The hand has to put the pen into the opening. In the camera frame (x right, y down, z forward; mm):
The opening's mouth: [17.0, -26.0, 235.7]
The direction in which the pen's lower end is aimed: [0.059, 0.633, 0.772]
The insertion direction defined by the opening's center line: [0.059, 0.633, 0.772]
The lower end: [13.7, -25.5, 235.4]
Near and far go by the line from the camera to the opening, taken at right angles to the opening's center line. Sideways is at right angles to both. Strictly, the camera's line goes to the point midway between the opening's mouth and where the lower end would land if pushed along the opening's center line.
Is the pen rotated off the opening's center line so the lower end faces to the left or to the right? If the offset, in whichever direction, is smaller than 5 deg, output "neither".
neither
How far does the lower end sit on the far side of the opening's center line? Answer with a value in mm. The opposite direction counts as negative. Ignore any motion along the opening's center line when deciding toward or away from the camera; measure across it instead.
-0.7
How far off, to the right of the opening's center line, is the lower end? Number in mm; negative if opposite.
-3.3
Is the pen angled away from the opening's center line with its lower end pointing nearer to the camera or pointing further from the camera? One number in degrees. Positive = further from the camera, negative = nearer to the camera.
0
